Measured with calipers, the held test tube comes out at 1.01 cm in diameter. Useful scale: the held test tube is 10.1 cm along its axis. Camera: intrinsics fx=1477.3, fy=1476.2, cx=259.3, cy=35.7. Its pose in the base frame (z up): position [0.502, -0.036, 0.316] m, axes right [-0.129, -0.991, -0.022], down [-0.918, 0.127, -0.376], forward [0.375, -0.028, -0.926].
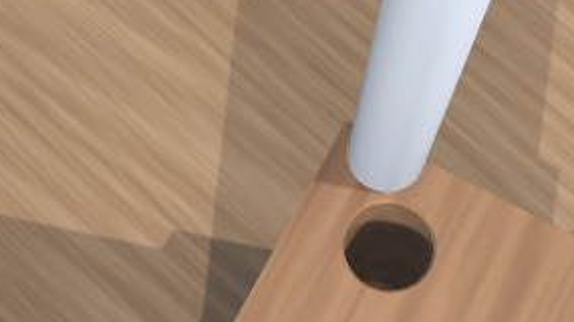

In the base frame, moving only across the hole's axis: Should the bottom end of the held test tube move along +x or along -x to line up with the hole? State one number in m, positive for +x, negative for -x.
-0.0117
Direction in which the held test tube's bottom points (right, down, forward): [-0.01, 0.37, 0.93]
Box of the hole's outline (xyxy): [344, 202, 433, 289]
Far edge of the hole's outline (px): [397, 203]

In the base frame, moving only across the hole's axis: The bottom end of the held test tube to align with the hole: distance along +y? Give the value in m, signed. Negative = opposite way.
+0.0014
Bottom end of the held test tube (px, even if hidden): [385, 156]
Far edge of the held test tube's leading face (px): [392, 124]
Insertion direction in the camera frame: [0.02, 0.38, 0.93]
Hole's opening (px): [388, 245]

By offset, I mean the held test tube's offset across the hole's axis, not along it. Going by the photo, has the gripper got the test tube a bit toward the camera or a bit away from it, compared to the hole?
A bit away from the camera, 11.4 mm.

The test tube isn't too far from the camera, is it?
Yes, it is.
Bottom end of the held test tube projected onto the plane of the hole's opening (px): [384, 157]

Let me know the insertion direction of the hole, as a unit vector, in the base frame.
[0.00, 0.00, -1.00]

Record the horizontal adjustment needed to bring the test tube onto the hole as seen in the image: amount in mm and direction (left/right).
2.8 mm right

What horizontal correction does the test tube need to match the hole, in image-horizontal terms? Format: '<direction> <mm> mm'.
right 2.8 mm
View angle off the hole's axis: 14 deg
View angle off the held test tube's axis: 18 deg
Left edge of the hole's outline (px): [344, 235]

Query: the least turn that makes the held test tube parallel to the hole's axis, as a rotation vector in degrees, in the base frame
[-2, 0, 0]

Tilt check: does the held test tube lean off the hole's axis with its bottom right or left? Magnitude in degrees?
Left, 2 deg

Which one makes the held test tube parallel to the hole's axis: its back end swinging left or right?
Left
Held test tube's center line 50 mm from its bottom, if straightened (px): [413, 4]
